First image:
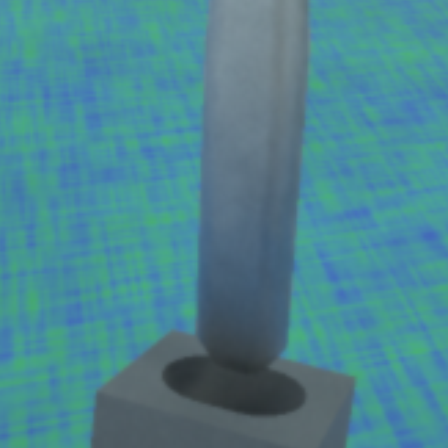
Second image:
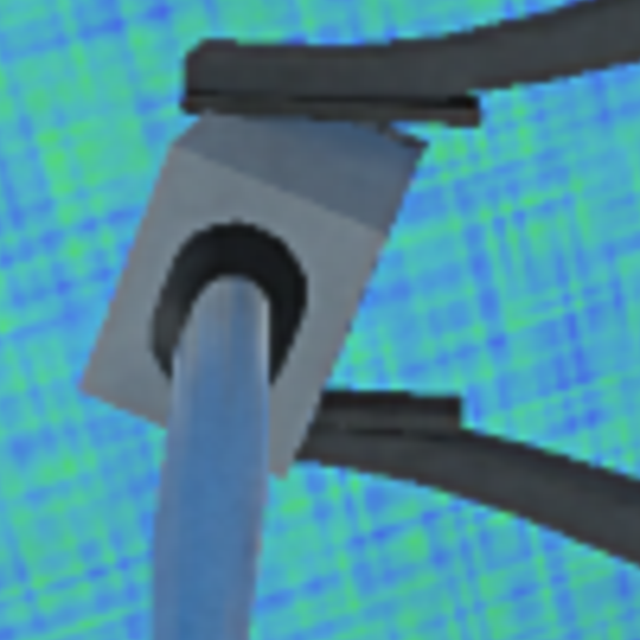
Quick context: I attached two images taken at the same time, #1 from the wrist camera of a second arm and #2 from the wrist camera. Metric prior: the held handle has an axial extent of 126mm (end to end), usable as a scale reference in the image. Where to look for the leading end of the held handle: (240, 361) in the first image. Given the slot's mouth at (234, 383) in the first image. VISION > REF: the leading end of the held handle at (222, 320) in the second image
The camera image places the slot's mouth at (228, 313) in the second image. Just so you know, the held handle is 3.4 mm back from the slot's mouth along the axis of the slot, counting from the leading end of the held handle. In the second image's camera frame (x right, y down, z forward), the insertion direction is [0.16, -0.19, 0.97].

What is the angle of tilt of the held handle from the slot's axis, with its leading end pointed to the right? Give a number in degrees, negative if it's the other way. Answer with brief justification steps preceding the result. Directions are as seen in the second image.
Leading end at (222, 320)
50 mm back along its center line: (206, 566)
If it were straight, that would be at (93, 518)
The difference has a component of 109.1 px to the right
At about 12.33 px/mm, that's 109.1 / 12.33 = 8.8 mm
Its tail end leans asin(8.8 / 50) = 10° that way, so its leading end points to the left
Answer: -10
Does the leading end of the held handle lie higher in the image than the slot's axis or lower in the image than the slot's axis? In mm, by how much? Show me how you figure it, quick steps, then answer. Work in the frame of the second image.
Leading end at (222, 320), slot at (228, 313)
Gap along the axis ≈ 3.4 mm
Pushed straight in, it lands at (229, 310)
Its miss has a component of 3.8 px toward the top of the picture
Scale that way ≈ 9.13 px/mm
Offset = 3.8 / 9.13 = 0.4 mm
Answer: higher, 0.4 mm
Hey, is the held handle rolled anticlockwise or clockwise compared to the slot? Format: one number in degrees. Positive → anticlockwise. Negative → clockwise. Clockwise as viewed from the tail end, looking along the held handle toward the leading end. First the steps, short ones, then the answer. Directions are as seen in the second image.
Across its leading end, its midline runs from (202, 312) to (243, 328)
Matched to the slot, that would run from (202, 313) to (243, 327)
So it's rolled about 2° clockwise
Answer: -2
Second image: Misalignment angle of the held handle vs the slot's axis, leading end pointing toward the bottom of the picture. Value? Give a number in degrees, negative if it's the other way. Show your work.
Leading end at (222, 320)
50 mm back along its center line: (206, 566)
If it were straight, that would be at (93, 518)
The difference has a component of 45.4 px toward the bottom of the picture
At about 11.82 px/mm, that's 45.4 / 11.82 = 3.8 mm
Its tail end leans asin(3.8 / 50) = 4° that way, so its leading end points toward the top of the picture
Answer: -4
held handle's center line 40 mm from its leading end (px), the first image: (255, 80)
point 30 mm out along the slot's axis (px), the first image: (261, 171)
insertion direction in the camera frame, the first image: [-0.13, 0.98, 0.18]
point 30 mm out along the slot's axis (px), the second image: (161, 416)
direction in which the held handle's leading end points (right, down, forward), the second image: [-0.02, -0.27, 0.96]
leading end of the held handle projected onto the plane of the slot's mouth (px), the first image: (237, 384)
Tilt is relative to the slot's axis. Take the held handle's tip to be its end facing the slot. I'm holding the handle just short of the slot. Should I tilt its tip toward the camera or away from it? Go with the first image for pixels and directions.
Toward the camera.
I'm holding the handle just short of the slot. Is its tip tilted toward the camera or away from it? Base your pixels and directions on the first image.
Away from the camera.
